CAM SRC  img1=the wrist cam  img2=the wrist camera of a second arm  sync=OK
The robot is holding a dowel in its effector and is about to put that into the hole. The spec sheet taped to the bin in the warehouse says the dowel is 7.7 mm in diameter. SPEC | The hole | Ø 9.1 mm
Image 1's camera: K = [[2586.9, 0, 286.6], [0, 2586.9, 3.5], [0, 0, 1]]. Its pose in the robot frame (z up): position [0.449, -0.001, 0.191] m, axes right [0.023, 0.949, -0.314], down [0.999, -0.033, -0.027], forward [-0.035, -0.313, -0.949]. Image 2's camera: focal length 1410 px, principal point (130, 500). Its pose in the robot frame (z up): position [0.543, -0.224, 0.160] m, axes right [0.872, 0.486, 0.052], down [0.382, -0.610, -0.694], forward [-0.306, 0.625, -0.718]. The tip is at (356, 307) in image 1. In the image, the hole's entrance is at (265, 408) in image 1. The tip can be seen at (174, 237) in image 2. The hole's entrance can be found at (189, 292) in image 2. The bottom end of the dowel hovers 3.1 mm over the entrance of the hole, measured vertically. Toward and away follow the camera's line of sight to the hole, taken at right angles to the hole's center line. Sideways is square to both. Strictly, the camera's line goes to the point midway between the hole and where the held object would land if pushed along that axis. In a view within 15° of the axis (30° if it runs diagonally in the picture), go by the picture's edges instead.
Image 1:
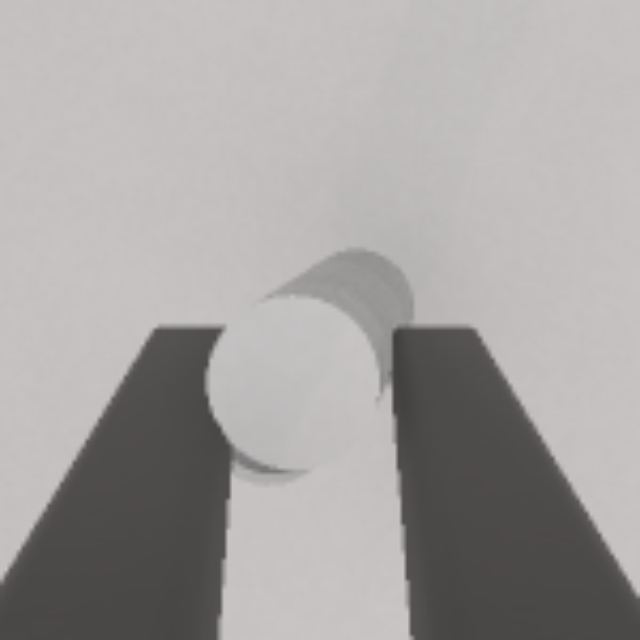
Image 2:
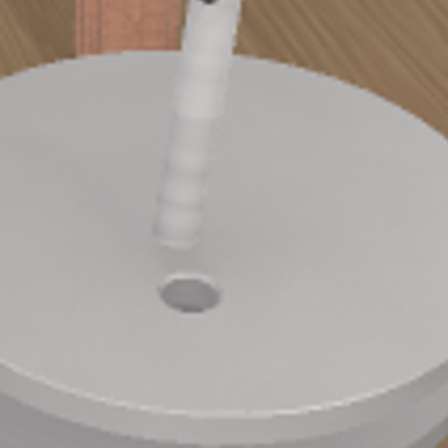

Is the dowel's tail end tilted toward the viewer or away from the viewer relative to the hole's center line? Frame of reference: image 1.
Toward

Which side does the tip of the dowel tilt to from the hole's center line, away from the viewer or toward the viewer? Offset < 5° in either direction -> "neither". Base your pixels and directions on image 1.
Away

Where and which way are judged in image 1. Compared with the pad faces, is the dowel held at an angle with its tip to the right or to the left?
Right

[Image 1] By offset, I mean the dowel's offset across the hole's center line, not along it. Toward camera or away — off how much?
9.5 mm toward the camera.

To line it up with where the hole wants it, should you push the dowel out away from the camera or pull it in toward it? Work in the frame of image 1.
Push out

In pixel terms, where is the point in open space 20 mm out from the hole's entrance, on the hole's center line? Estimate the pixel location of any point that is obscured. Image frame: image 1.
(160, 448)

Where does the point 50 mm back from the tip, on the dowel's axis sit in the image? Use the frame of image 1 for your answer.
(305, 367)

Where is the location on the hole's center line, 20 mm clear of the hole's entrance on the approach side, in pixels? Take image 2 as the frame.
(201, 184)

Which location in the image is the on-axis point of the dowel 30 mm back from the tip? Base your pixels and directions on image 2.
(206, 52)

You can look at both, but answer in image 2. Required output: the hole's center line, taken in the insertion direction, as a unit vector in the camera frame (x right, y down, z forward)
[-0.05, 0.69, 0.72]

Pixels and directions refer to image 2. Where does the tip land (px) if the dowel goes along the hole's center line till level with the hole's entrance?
(172, 253)

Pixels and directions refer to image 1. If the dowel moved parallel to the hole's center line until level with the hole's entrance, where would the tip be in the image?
(369, 303)

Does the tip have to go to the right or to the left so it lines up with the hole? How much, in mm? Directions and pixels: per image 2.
Right, 3.4 mm

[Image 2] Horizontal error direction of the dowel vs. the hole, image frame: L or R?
L
